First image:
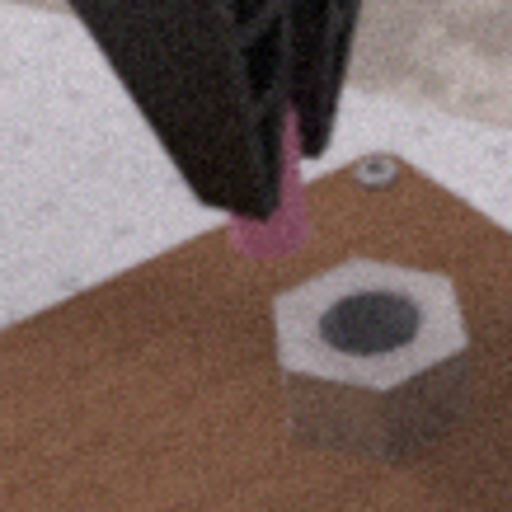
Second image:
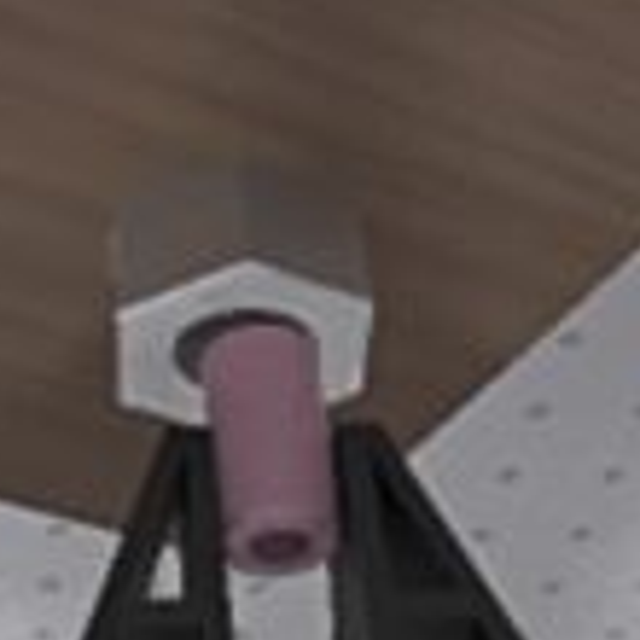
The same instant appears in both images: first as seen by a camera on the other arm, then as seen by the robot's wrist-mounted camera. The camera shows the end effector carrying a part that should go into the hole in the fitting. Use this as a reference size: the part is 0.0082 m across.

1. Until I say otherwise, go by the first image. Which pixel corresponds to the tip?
(270, 235)
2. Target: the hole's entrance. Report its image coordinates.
(369, 318)
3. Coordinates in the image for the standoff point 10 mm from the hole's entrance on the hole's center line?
(363, 243)
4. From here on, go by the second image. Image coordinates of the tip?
(259, 362)
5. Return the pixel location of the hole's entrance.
(242, 357)
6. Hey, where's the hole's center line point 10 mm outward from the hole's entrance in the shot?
(252, 466)
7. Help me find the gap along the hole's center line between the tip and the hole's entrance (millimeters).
8.4
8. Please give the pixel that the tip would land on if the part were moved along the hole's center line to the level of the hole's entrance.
(249, 269)
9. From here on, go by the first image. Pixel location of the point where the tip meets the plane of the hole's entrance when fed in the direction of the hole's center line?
(277, 298)
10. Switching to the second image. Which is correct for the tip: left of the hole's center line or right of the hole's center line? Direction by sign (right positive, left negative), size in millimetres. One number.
1.2
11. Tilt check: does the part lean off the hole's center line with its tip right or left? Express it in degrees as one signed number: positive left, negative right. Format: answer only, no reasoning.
0
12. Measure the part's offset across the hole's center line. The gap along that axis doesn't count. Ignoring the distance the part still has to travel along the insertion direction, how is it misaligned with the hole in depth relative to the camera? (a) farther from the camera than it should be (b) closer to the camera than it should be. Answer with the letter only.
b
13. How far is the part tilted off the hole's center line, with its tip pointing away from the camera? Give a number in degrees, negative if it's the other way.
2
